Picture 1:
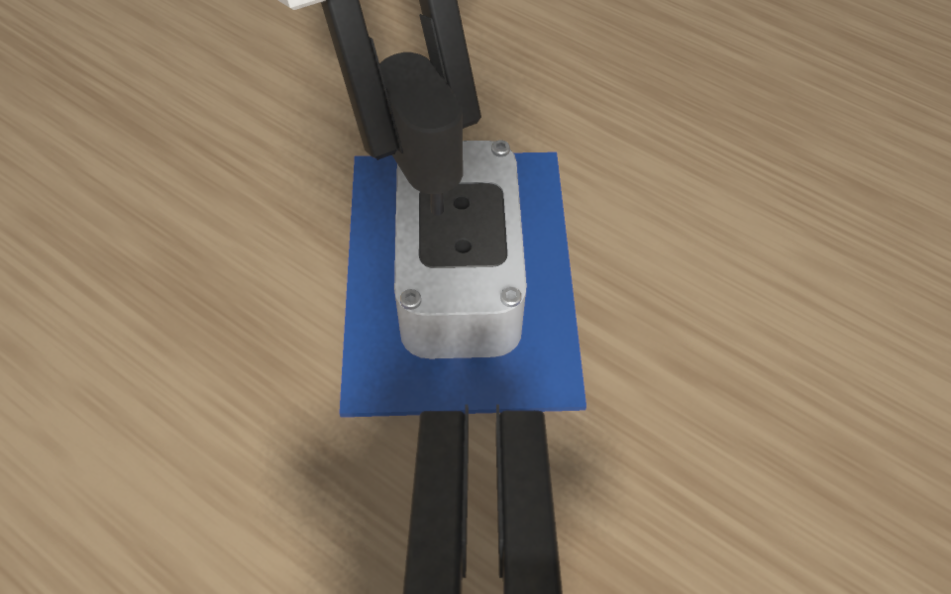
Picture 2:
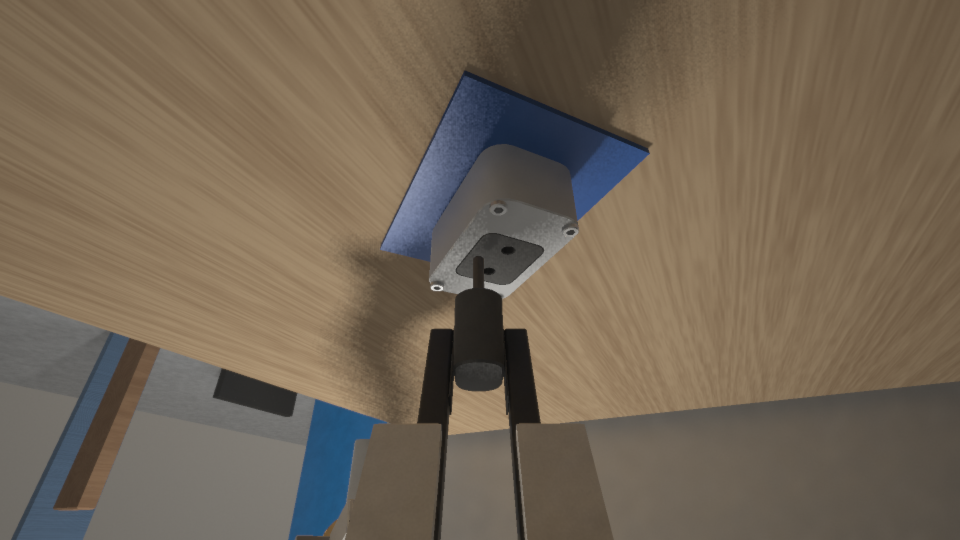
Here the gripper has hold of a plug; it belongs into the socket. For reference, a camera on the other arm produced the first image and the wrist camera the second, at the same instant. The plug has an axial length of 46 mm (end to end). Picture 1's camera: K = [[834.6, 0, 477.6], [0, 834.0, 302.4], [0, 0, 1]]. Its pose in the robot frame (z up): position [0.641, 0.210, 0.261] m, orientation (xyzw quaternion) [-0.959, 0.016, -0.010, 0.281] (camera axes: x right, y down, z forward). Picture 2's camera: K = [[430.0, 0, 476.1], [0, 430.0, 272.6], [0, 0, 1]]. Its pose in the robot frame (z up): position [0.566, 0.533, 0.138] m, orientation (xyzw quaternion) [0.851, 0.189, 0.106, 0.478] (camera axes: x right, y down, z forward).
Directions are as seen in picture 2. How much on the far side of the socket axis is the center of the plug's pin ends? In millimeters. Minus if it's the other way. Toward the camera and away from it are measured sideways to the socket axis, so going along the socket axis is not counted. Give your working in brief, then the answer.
Picture 2: tip at (478, 270), socket at (498, 261)
Picture 1: tip at (425, 191), socket at (462, 223)
Let g be the gap along the axis, d the offset away from picture 2's camera, and s the offset to the right in picture 2
s ≈ -8.6 mm
In picture 2 it looks 3.6 mm out along the axis: 0.84 g + 0.54 d + 0.01 s = 3.6
In picture 1 it looks 10.8 mm out along the axis: 0.62 g - 0.69 d + 0.37 s = 10.8
Solving: g = 11.0 mm, d = -10.3 mm
Answer: -10.3
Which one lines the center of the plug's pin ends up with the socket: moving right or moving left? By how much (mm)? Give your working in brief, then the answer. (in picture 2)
Tip at (478, 270), socket at (498, 261)
Gap along the axis ≈ 11.1 mm
Pushed straight in, it lands at (478, 248)
Its miss has a component of 19.5 px left
Scale that way ≈ 2.26 px/mm
Offset = 19.5 / 2.26 = 8.6 mm
Answer: right, 8.6 mm
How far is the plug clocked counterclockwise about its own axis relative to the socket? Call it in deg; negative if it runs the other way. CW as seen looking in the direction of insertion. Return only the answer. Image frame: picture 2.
25
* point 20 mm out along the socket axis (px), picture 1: (461, 185)
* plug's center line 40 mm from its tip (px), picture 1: (419, 104)
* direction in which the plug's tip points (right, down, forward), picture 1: [-0.01, 0.54, 0.84]
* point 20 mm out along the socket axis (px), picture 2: (499, 300)
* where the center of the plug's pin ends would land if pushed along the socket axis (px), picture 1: (426, 212)
